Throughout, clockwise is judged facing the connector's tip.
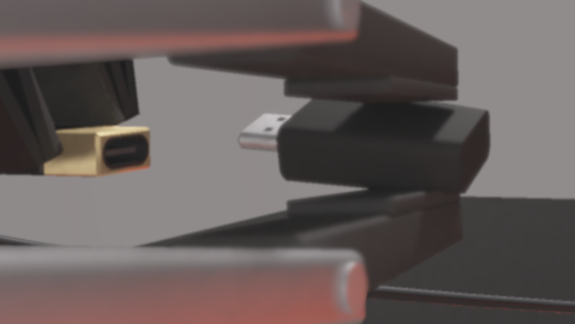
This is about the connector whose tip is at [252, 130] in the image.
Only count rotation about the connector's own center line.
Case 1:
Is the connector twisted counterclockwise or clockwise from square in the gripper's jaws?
clockwise
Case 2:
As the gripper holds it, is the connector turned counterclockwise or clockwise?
clockwise
